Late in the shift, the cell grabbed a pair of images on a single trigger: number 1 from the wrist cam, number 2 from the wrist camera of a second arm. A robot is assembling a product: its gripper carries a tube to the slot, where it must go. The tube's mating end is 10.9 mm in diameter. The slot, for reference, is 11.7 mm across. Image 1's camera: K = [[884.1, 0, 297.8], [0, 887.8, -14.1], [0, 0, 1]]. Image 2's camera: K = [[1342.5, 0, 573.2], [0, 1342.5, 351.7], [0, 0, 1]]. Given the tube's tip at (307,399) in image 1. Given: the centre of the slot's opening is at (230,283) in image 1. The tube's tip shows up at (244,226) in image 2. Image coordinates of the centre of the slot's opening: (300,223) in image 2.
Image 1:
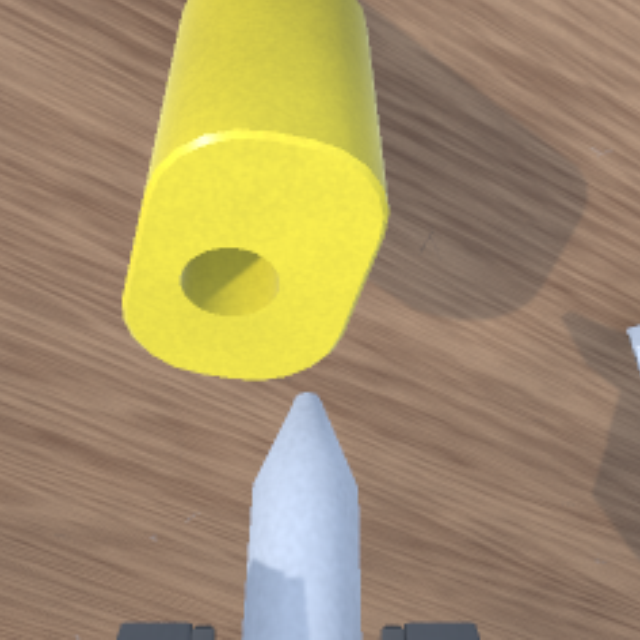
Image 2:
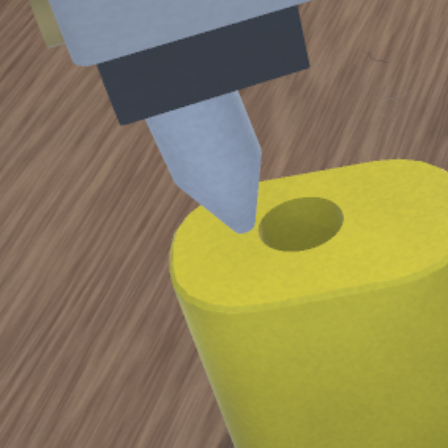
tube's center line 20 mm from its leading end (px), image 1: (302,603)
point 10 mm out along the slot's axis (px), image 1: (224,357)
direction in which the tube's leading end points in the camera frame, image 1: [0.03, -0.58, 0.81]
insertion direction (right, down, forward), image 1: [0.00, -0.51, 0.86]
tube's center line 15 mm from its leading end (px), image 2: (201,128)
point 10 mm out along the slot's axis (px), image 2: (284,164)
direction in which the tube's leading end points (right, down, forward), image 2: [0.16, 0.70, 0.70]
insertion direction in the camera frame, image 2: [0.07, 0.71, 0.70]
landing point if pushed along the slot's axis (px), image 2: (262,282)
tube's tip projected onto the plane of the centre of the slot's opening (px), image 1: (307,328)
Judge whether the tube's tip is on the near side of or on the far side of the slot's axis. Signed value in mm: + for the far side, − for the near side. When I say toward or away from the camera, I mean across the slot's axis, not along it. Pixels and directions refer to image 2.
-10
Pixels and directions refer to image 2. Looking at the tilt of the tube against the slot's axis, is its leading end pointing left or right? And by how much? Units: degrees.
right, 4.8 degrees
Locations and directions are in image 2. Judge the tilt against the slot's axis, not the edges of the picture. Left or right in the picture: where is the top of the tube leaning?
Left
